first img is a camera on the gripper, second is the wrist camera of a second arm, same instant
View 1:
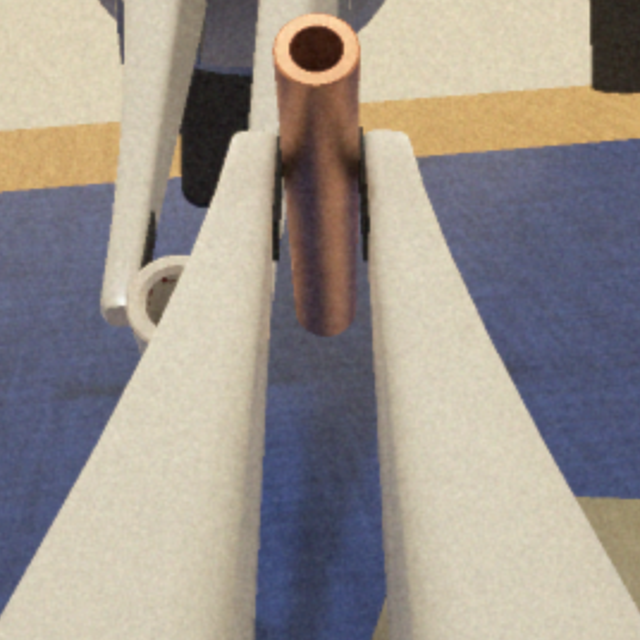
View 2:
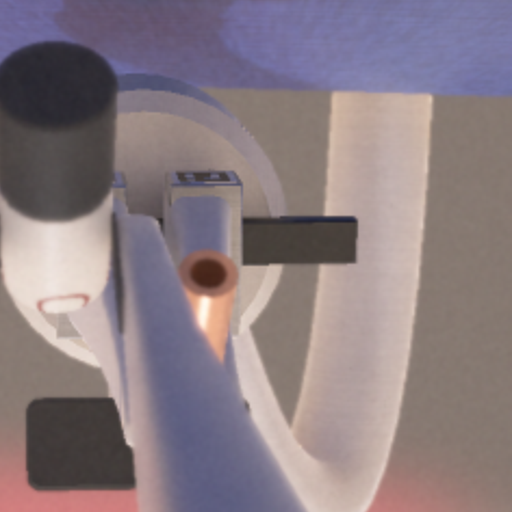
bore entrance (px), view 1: [175, 300]
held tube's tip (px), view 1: [325, 307]
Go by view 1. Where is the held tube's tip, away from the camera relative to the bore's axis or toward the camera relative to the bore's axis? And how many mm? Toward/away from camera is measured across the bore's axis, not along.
6.9 mm toward
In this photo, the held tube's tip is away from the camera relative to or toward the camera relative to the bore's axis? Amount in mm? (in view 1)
6.9 mm toward
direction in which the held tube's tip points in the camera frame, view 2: [0.01, -0.60, -0.80]
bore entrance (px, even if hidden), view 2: [55, 270]
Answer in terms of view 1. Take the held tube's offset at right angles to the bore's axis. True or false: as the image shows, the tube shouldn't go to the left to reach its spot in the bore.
False
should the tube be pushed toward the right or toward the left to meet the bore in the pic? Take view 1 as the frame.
toward the left
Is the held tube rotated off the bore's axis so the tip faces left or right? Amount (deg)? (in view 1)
0 deg
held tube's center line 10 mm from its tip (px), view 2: [201, 314]
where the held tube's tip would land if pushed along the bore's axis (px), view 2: [212, 248]
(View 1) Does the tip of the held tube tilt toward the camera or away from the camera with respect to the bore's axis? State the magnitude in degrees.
0 deg
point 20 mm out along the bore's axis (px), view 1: [158, 240]
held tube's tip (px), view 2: [208, 273]
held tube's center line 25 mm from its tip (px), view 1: [323, 228]
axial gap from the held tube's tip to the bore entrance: 5.6 mm
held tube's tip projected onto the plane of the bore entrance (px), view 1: [326, 322]
